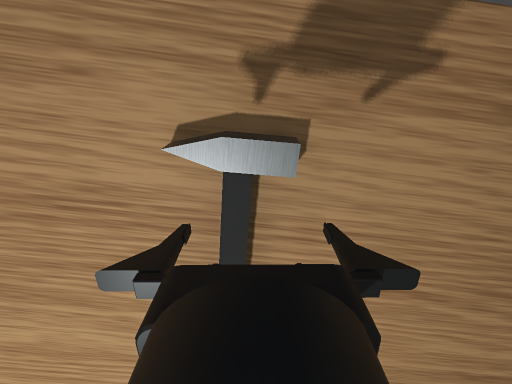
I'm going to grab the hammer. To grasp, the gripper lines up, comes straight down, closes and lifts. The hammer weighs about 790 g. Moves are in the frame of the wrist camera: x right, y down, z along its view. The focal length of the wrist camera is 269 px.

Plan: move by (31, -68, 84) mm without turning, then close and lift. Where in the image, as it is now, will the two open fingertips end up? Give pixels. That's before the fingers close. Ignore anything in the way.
(247, 141) and (334, 141)

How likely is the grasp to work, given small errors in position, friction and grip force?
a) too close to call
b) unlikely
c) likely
b

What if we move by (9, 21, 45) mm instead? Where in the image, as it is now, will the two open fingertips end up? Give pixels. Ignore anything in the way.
(216, 247) and (320, 246)

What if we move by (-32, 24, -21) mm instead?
(120, 278) and (272, 278)
